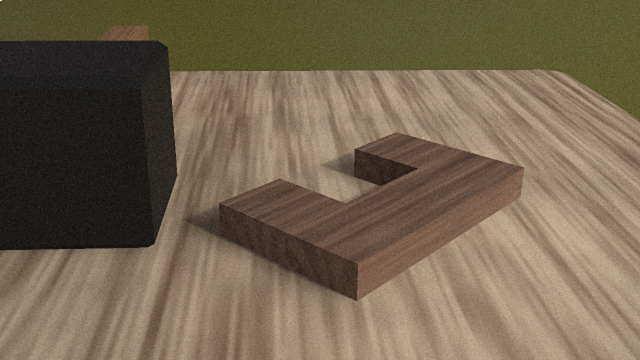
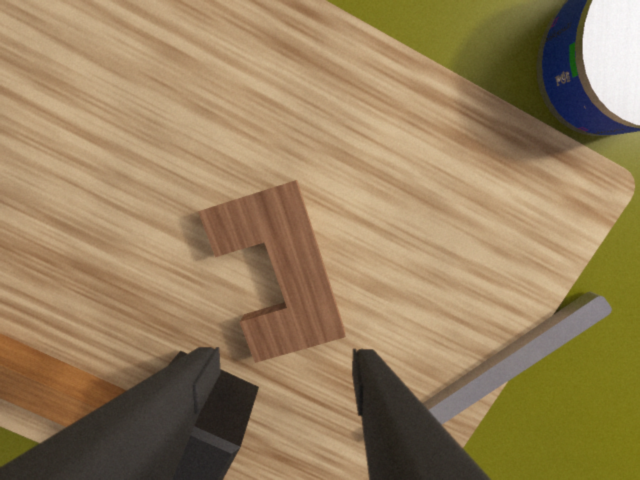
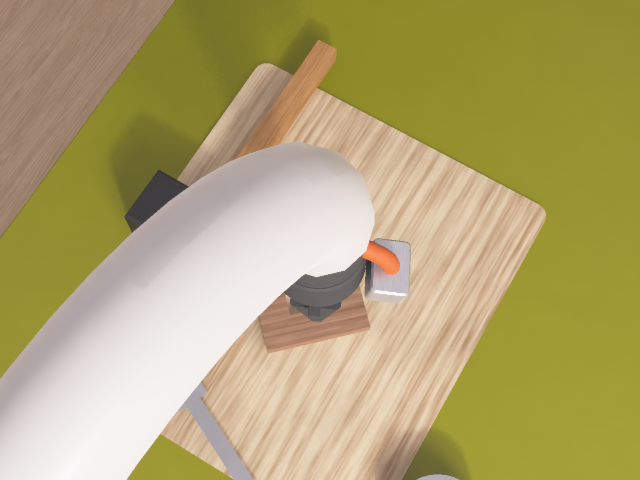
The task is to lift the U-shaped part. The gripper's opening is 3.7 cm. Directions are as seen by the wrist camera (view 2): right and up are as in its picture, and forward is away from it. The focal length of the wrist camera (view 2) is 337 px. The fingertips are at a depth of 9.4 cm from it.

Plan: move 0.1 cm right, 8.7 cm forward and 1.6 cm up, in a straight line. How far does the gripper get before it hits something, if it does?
All the way

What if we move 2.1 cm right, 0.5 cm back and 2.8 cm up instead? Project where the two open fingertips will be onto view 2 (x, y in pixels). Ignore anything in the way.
[295, 259] and [434, 260]

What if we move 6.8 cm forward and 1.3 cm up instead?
[262, 283] and [338, 284]
